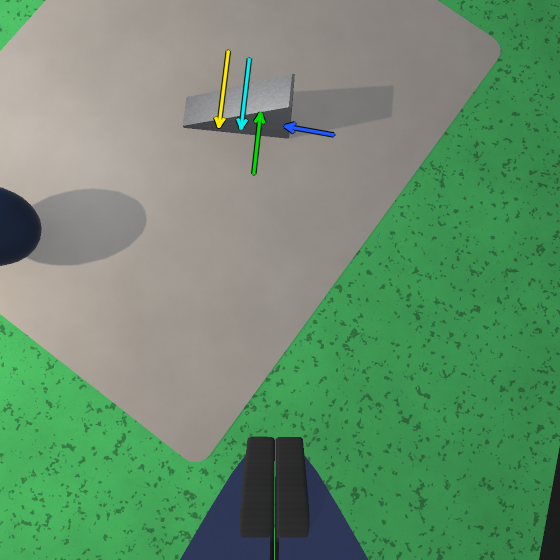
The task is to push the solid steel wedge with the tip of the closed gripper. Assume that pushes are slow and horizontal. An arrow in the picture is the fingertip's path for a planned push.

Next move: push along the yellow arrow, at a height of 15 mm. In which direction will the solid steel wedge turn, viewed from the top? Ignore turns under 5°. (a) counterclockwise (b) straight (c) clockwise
a
